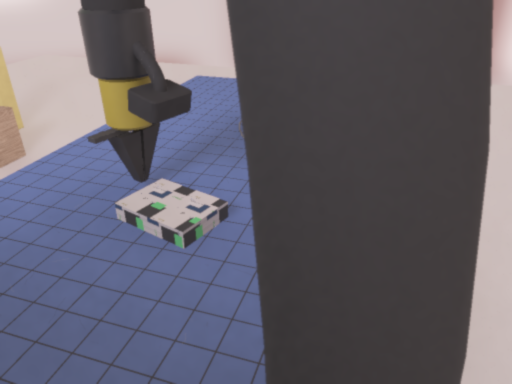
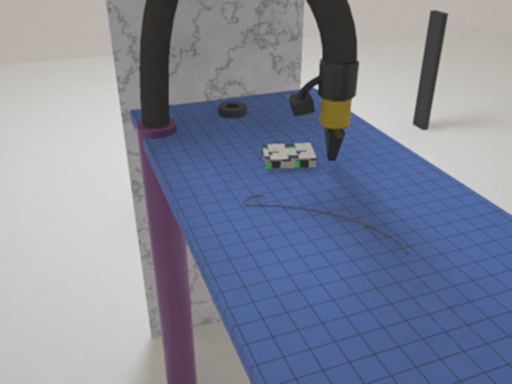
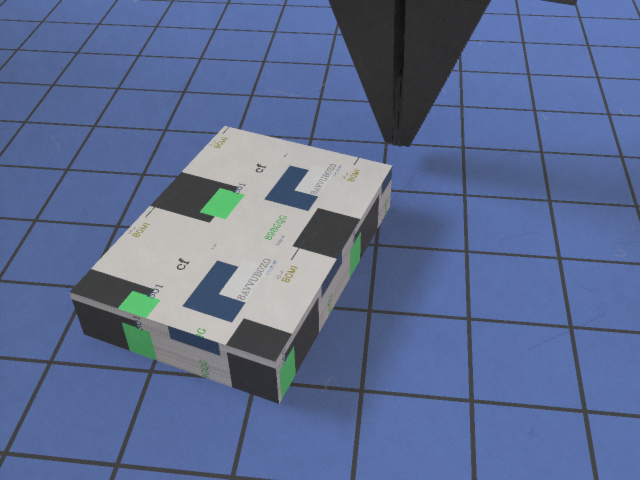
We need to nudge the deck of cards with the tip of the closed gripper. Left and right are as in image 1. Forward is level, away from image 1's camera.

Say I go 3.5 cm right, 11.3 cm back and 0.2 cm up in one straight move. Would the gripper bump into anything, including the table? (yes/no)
yes
